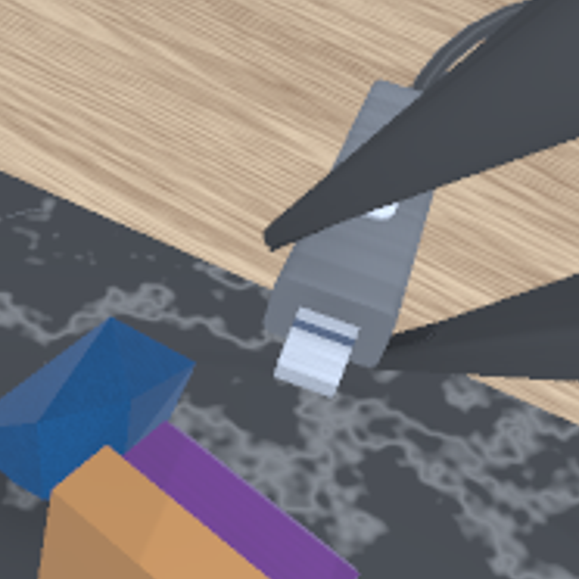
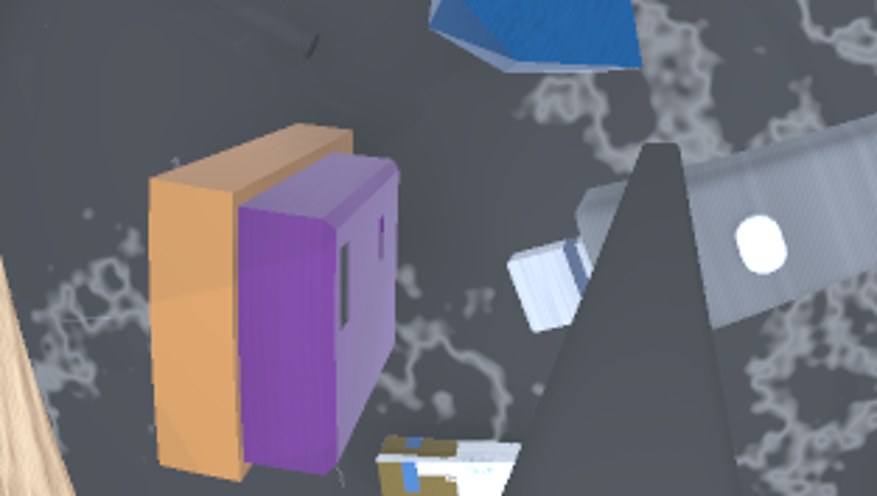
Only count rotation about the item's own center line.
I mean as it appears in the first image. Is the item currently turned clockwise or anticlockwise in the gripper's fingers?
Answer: anticlockwise

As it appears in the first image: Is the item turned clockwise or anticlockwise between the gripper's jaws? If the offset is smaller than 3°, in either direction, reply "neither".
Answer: anticlockwise
